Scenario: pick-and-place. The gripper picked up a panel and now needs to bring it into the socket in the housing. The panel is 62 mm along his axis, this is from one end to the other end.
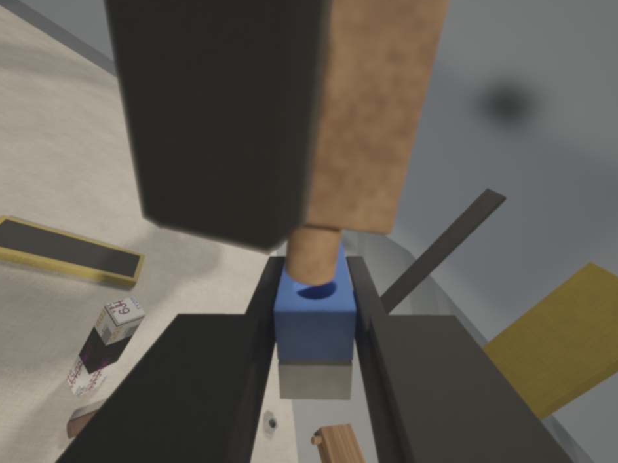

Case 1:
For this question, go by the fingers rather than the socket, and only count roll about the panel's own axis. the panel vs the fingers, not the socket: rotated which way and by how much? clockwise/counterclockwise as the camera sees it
counterclockwise, 12°
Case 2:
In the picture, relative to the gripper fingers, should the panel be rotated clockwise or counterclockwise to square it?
It should be rotated clockwise.
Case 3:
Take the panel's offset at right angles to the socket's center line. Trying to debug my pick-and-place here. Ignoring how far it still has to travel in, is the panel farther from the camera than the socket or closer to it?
Closer
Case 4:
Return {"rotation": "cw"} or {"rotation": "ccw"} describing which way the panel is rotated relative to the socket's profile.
{"rotation": "cw"}
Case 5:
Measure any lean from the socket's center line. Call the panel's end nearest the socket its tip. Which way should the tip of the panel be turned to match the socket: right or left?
Right
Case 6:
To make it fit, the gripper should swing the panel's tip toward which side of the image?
Right
